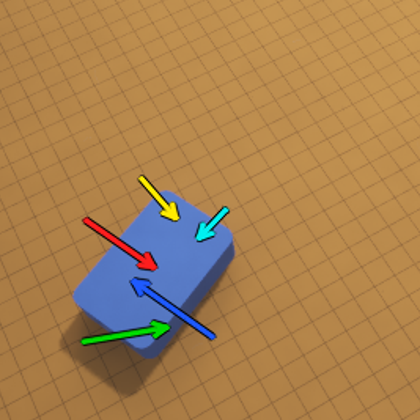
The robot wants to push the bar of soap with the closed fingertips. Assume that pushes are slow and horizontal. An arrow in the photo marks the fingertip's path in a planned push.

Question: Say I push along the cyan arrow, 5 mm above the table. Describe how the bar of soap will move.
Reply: It slides along with almost no turn.
